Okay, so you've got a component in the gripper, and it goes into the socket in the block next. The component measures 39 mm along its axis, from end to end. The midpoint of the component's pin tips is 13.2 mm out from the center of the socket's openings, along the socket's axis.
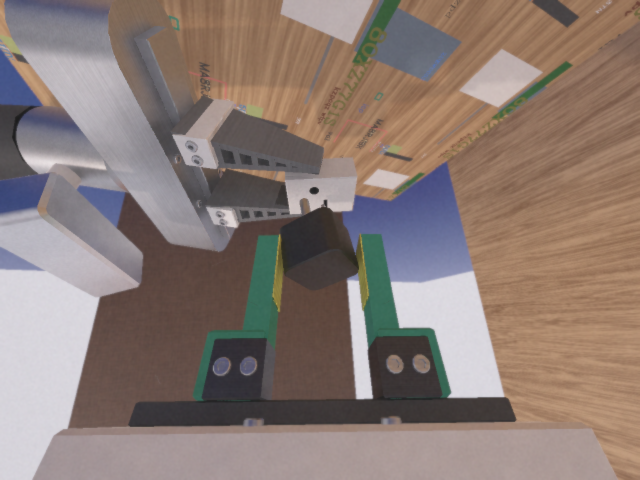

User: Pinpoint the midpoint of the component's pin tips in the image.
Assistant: [309, 207]
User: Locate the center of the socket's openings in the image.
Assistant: [314, 198]
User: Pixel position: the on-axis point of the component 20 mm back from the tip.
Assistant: [316, 237]
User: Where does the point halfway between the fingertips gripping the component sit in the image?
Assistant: [320, 244]
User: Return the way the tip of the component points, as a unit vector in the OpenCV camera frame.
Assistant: [-0.18, -0.80, 0.57]
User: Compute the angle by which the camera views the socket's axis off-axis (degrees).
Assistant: 45
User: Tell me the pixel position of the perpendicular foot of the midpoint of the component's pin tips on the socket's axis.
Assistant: [315, 215]
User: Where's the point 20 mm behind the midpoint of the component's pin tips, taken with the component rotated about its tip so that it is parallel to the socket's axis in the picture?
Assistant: [311, 238]
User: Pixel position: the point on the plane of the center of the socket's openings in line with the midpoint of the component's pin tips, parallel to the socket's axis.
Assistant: [308, 189]
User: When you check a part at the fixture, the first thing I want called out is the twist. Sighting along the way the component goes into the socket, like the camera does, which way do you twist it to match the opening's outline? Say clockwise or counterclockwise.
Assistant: clockwise
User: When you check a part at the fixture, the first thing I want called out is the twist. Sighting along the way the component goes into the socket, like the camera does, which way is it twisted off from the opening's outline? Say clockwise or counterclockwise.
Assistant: counterclockwise
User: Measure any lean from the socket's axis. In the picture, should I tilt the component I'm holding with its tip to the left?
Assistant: No
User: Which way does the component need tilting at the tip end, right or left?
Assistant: Right
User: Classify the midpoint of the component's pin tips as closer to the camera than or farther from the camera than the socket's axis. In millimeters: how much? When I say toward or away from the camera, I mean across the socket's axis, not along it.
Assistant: 7 mm closer
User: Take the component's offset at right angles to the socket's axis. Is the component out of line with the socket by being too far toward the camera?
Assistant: Yes
